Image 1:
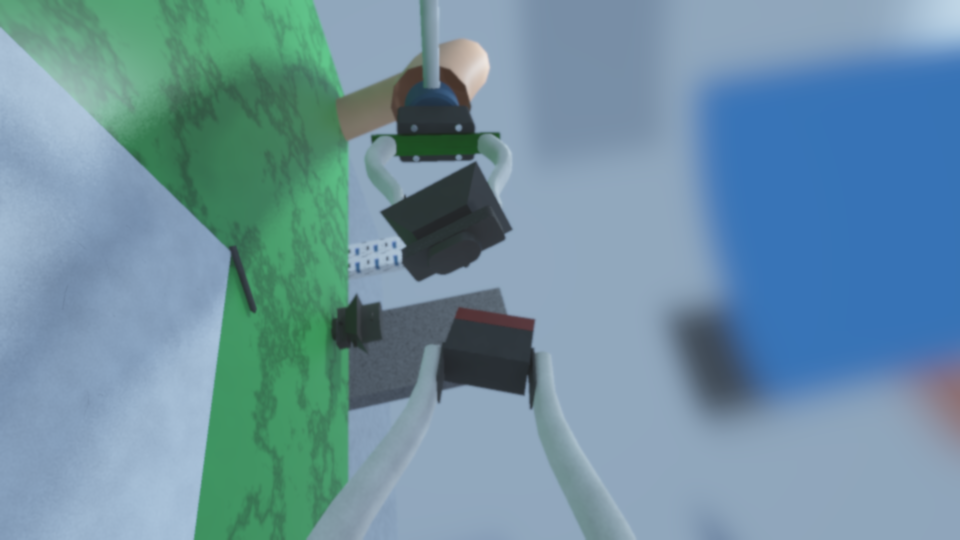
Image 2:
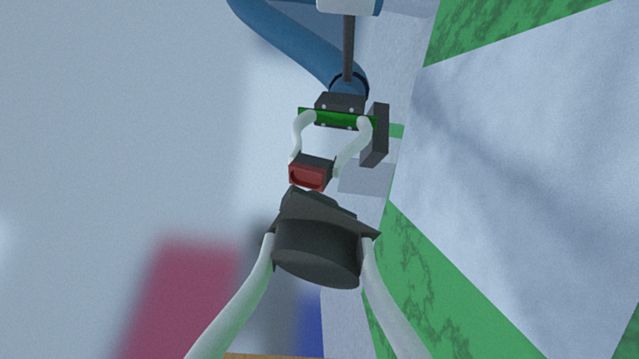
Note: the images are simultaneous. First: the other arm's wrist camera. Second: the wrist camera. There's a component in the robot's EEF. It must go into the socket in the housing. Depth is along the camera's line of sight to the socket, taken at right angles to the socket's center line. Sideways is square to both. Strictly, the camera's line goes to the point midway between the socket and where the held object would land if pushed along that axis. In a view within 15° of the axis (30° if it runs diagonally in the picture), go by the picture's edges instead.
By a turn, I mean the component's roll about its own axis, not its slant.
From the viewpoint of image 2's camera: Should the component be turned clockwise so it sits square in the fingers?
No
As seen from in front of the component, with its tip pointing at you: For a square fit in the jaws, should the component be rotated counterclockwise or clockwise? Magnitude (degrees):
27.8 degrees clockwise
